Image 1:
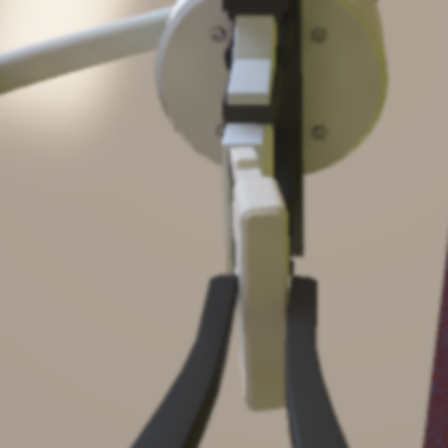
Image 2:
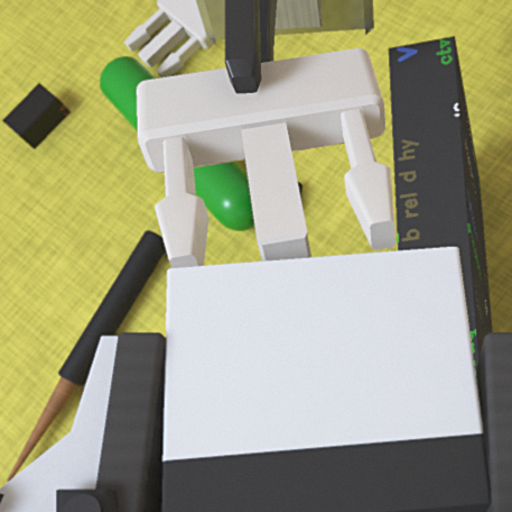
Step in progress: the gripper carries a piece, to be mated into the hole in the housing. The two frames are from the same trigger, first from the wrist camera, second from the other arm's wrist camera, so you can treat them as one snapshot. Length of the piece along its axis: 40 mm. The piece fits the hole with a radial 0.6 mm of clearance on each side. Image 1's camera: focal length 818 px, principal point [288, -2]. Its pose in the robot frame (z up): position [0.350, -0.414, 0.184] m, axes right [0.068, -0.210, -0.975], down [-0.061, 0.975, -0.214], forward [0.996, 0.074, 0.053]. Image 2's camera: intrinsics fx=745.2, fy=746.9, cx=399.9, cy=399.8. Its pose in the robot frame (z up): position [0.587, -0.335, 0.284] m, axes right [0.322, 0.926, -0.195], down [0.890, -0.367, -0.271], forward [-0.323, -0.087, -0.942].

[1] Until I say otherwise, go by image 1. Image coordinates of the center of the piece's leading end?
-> [244, 214]

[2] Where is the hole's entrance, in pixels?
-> [244, 220]

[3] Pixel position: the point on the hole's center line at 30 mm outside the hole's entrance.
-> [228, 305]

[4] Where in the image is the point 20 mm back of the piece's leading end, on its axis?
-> [254, 258]

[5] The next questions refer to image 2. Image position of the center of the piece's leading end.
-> [285, 252]

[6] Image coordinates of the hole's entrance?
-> [317, 275]

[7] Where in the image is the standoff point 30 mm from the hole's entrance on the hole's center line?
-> [307, 104]

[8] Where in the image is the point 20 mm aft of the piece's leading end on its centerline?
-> [270, 160]

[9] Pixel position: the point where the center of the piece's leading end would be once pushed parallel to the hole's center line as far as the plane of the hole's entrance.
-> [286, 279]

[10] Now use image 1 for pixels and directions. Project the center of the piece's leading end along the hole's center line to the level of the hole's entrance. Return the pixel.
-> [246, 204]

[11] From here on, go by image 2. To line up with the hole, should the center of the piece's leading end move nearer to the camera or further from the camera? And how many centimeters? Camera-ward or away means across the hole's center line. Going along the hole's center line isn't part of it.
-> 0.10 cm nearer

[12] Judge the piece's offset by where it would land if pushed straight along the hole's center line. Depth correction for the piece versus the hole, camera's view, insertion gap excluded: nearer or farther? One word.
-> nearer

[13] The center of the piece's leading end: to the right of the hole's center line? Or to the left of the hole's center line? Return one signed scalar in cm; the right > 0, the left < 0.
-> -0.43

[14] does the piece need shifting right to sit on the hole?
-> yes

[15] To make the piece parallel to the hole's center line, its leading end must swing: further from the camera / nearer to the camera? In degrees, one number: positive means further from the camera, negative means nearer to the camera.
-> 13

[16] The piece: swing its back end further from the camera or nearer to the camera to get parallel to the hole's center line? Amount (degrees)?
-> 13° nearer

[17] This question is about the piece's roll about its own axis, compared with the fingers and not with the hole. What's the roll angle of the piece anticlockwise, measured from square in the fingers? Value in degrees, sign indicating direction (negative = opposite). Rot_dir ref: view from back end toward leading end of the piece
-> 1

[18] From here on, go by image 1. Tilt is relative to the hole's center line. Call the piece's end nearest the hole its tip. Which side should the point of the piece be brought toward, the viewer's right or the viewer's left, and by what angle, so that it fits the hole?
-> The viewer's right, 10°

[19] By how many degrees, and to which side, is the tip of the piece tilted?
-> 10° to the left
